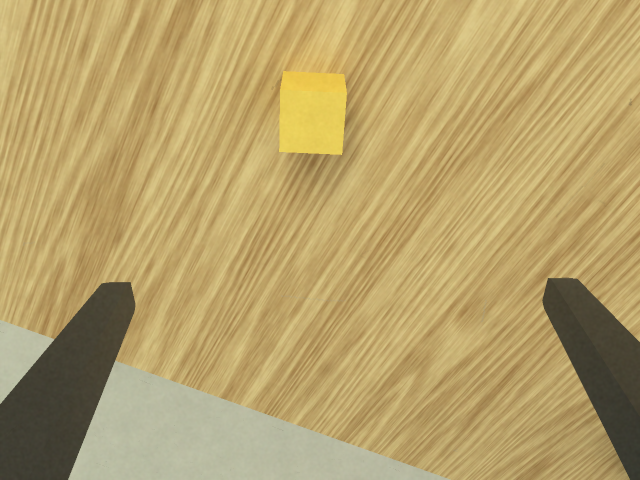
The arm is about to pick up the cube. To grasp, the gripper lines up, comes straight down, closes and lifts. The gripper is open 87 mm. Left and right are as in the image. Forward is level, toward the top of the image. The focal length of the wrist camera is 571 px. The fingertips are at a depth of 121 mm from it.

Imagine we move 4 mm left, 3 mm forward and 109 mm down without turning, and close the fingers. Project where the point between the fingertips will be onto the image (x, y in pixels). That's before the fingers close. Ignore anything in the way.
(318, 106)

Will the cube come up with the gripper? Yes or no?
Yes

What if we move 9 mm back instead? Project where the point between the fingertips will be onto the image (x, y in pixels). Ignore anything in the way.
(338, 322)

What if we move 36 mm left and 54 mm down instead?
(208, 179)

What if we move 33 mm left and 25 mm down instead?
(202, 230)

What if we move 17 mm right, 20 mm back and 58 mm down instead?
(385, 229)

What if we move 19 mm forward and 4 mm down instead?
(340, 204)

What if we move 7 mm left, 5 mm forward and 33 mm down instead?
(306, 198)

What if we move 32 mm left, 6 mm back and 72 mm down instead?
(232, 173)
